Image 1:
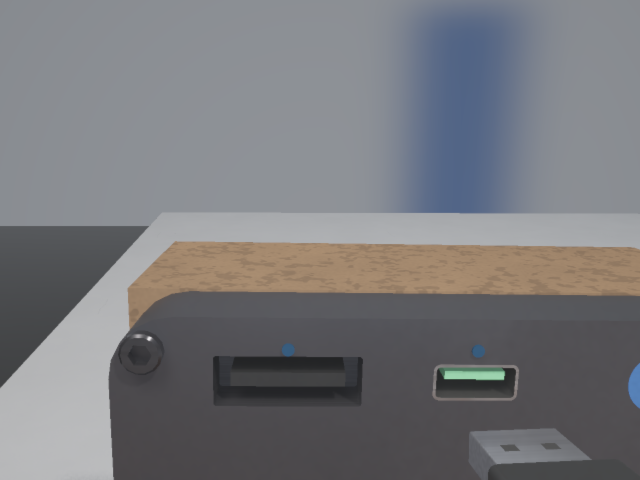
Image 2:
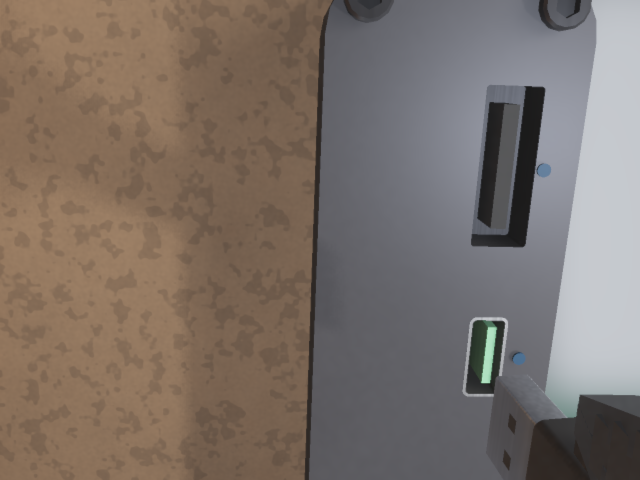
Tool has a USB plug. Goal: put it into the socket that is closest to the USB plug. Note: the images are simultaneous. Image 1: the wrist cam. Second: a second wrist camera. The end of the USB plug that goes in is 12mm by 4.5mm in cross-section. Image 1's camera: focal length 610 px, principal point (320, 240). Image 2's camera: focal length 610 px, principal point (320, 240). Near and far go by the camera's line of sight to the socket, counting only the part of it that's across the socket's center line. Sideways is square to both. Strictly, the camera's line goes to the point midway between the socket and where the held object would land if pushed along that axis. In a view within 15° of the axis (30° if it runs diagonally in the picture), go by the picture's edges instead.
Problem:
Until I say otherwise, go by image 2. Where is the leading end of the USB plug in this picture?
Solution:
(505, 414)
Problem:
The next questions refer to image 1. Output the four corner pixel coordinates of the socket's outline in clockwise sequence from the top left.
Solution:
(437, 367), (516, 367), (513, 397), (435, 397)
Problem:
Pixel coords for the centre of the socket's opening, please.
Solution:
(475, 382)
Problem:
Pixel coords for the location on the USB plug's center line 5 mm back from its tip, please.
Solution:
(527, 461)
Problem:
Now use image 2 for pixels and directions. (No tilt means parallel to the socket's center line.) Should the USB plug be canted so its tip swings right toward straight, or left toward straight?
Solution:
Right
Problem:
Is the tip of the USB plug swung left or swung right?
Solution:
It's swung left.
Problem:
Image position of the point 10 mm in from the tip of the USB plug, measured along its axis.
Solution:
(543, 463)
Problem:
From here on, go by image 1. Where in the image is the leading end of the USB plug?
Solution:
(511, 445)
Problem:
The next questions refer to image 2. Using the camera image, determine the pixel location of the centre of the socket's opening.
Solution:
(485, 357)
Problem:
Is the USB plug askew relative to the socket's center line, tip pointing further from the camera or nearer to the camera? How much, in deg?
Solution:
6 degrees nearer
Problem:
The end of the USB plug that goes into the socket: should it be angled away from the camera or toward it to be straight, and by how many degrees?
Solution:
Away from the camera, 6°
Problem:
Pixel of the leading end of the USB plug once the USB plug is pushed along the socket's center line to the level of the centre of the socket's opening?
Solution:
(471, 361)
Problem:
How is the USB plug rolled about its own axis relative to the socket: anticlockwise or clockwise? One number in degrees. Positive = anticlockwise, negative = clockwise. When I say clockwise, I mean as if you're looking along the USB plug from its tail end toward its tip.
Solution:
1
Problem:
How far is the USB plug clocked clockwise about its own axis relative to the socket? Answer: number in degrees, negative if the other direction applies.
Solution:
-1
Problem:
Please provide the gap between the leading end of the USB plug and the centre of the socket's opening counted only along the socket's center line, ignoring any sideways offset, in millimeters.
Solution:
15
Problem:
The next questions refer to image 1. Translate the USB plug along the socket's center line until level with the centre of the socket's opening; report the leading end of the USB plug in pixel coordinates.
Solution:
(479, 394)
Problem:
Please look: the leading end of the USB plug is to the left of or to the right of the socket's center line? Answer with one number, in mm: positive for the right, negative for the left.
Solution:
1
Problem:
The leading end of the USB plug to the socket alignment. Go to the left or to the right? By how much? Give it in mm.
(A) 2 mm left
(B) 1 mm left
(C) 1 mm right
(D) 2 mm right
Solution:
B
